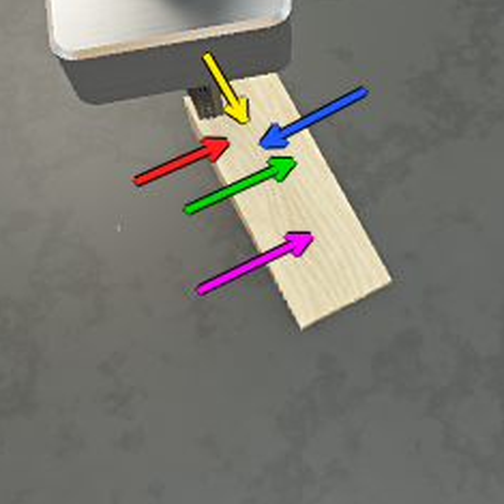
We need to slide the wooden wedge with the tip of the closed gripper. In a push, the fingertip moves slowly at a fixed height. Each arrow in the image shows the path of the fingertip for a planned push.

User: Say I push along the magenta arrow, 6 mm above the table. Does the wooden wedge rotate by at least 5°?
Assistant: Yes.
